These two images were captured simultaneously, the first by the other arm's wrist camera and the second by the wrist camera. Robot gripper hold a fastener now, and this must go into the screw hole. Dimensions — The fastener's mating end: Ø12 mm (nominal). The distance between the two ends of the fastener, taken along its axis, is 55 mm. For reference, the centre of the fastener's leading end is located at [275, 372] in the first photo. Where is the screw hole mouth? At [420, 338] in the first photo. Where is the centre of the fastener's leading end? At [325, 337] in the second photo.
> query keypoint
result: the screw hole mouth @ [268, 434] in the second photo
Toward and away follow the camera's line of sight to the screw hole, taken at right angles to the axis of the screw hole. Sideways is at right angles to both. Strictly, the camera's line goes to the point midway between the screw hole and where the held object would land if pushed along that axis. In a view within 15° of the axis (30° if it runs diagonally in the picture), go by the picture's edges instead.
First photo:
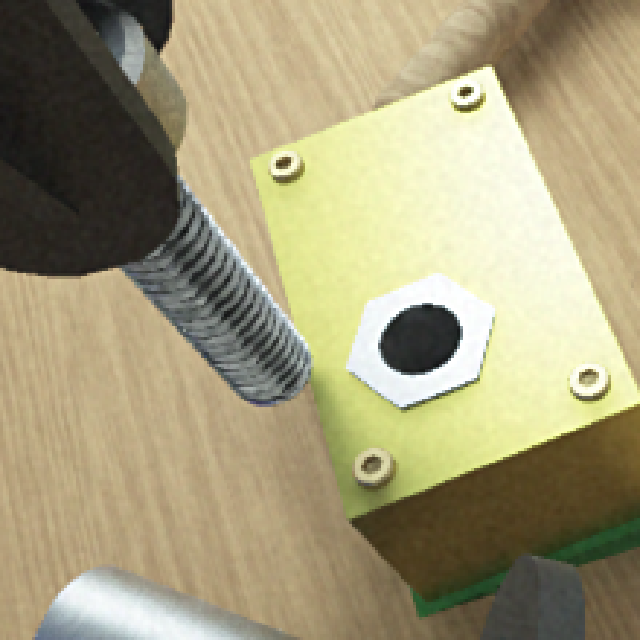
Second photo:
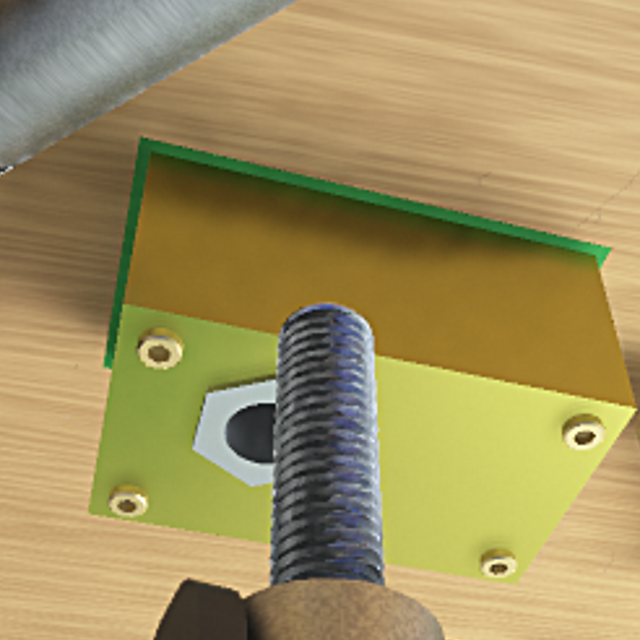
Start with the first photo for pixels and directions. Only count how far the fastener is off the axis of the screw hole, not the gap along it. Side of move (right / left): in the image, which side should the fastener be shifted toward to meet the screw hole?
Right
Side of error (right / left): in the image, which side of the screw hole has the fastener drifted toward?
Left
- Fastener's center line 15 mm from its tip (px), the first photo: [224, 311]
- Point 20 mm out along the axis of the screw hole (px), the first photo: [370, 251]
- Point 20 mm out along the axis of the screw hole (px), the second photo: [263, 548]
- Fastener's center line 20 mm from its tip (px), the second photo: [326, 455]
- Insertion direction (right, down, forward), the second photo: [0.00, -0.76, 0.65]
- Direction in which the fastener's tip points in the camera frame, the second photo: [0.00, -0.76, 0.65]
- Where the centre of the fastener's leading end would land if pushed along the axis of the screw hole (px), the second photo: [325, 327]
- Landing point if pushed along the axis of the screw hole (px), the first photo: [280, 379]
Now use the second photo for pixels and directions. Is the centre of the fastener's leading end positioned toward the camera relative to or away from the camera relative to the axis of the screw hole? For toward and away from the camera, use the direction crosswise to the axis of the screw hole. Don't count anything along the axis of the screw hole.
Toward
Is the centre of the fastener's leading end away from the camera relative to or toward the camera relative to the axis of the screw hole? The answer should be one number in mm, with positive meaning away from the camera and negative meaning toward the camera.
-19.5
